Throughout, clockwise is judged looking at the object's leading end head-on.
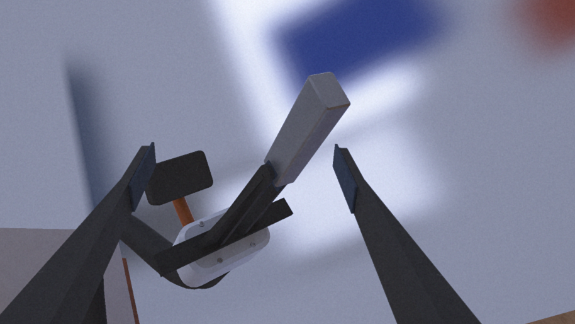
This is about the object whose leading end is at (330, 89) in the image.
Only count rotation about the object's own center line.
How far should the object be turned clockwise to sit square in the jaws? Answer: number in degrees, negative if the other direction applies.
-7.6
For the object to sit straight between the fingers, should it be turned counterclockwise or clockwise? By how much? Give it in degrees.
Counterclockwise, 7.6°
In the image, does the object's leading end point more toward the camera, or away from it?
Toward
